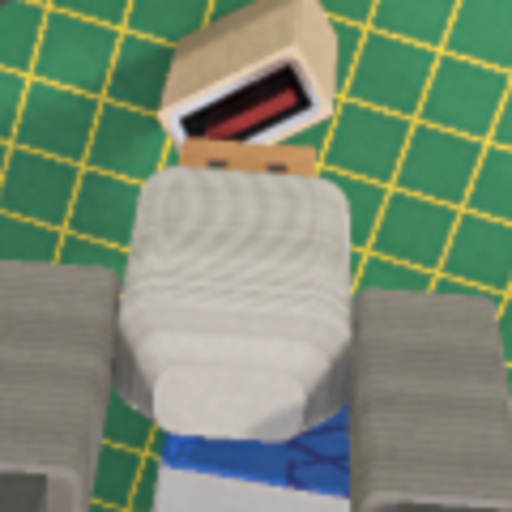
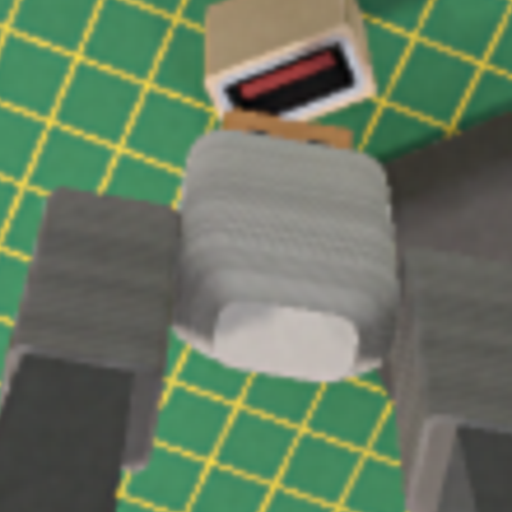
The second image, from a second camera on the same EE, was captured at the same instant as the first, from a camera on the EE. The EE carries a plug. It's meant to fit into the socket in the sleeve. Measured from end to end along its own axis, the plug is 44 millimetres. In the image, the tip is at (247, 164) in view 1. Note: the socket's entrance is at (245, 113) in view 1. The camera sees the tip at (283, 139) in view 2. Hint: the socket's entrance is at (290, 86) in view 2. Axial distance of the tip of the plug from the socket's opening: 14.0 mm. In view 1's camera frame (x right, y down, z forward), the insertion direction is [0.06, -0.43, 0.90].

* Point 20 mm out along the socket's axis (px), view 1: (231, 191)
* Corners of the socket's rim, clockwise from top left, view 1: (175, 118), (290, 62), (315, 107), (201, 162)
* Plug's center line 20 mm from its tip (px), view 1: (240, 260)
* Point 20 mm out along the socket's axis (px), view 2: (297, 162)
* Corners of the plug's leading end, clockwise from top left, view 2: (225, 106), (351, 128), (342, 172), (216, 151)
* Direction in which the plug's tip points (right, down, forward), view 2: [-0.01, -0.37, 0.93]
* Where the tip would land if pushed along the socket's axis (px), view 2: (280, 87)
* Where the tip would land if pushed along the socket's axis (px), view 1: (255, 110)
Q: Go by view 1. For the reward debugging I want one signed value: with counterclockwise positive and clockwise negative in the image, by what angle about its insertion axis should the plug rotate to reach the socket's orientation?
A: 32°
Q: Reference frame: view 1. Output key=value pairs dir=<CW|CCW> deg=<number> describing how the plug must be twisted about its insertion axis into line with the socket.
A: dir=CCW deg=32
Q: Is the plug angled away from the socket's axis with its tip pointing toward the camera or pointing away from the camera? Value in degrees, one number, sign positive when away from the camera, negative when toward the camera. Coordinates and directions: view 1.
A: -1
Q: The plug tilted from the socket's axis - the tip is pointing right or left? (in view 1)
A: Left
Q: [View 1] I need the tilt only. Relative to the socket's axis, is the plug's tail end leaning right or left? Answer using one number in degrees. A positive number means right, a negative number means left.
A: 2
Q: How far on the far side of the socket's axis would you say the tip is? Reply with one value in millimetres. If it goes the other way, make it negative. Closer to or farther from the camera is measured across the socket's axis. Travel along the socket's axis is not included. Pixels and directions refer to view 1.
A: -0.4
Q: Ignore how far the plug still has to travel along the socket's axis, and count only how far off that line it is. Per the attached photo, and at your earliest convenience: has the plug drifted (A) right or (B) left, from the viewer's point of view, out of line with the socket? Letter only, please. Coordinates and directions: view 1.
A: A
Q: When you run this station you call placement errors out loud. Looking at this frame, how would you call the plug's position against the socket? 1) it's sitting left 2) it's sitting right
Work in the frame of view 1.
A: 2
